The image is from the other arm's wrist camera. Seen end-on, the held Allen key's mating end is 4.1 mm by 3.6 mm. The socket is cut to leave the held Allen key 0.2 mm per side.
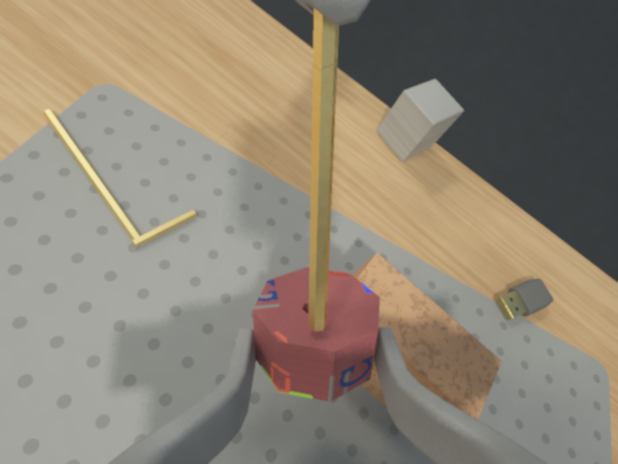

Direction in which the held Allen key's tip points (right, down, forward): [-0.01, 0.90, 0.43]

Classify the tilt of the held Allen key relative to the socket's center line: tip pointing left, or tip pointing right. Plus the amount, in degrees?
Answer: Right, 1°

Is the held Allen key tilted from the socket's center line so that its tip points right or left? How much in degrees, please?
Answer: Right, 1°

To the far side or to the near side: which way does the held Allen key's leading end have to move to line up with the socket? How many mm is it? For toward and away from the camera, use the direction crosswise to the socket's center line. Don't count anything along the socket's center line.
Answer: Far side, 9.1 mm
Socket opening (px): (311, 307)
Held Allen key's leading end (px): (317, 326)
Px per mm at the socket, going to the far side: 2.6
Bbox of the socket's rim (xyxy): [302, 302, 320, 313]

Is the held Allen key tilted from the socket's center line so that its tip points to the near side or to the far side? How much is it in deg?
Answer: Near side, 2°

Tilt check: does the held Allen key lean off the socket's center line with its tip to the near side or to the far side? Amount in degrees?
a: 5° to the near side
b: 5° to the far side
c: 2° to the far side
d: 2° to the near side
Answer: d
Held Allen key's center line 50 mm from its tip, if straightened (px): (330, 93)
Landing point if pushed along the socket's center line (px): (316, 334)
